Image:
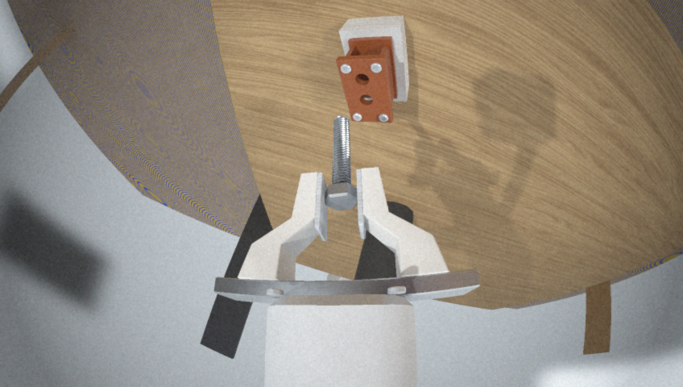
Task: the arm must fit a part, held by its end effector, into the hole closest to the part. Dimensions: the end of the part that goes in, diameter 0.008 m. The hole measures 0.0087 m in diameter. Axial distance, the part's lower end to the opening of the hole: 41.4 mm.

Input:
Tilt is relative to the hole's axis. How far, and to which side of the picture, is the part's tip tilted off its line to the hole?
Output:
14° to the left
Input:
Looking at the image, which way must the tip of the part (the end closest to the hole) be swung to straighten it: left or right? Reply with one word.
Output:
right
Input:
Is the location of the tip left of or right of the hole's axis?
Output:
Left
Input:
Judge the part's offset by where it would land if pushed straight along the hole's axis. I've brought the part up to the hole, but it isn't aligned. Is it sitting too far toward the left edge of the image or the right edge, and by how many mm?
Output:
The left edge, 2.0 mm
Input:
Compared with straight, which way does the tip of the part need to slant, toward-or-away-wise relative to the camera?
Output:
Toward the camera
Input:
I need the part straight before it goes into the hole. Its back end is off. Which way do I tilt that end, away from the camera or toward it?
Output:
Away from the camera.
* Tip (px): (341, 121)
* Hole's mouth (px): (362, 79)
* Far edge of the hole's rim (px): (360, 84)
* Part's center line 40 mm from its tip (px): (341, 188)
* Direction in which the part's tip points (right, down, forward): [0.00, -0.85, 0.53]
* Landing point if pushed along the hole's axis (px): (359, 77)
